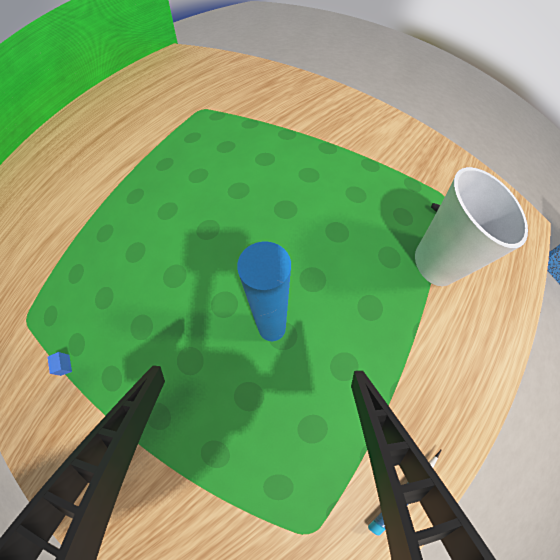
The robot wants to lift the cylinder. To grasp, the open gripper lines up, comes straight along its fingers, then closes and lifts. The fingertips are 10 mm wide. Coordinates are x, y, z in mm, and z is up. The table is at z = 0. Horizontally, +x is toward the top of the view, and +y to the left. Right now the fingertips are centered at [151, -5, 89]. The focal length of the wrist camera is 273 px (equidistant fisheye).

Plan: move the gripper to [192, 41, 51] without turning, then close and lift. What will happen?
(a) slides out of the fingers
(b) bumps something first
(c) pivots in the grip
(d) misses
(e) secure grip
b
